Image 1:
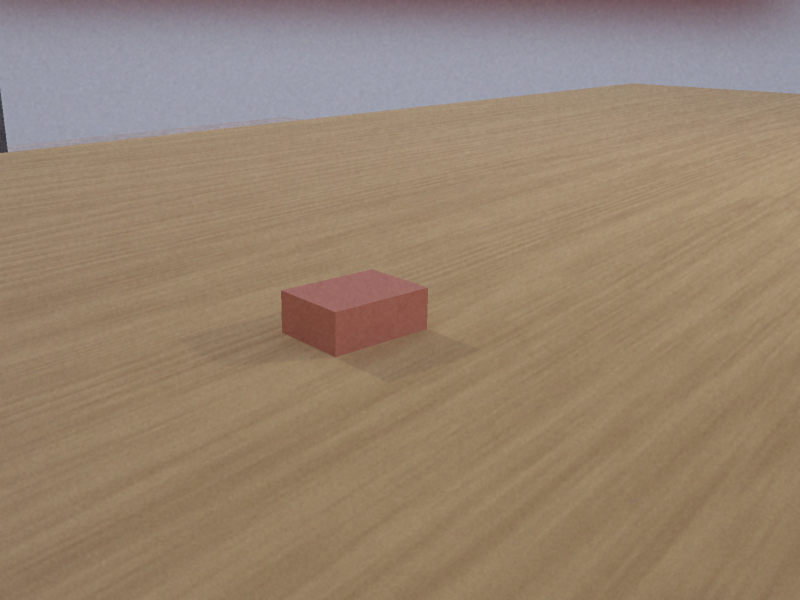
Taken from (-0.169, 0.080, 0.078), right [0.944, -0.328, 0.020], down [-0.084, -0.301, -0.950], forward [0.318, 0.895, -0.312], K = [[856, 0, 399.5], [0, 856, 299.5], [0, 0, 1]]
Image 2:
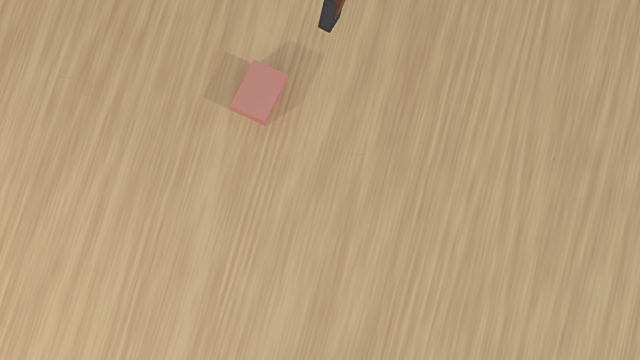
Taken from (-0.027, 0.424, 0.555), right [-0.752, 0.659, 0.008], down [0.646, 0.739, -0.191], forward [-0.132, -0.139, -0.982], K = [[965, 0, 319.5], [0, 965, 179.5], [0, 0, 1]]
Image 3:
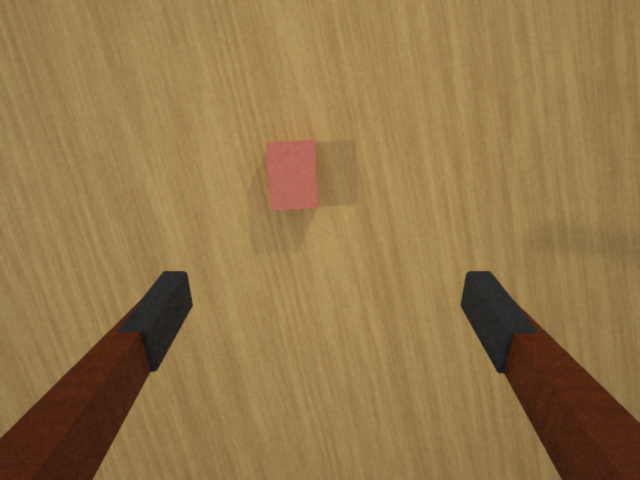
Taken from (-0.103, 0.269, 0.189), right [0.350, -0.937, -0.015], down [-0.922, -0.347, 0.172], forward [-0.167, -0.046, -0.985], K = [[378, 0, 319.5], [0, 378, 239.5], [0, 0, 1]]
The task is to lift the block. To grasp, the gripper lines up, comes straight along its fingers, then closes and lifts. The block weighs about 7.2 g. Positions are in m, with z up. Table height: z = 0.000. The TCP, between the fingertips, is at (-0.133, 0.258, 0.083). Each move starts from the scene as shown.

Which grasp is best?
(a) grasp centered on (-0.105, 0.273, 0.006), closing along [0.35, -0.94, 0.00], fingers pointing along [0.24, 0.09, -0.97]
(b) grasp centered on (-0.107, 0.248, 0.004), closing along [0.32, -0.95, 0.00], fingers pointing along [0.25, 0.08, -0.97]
(a)
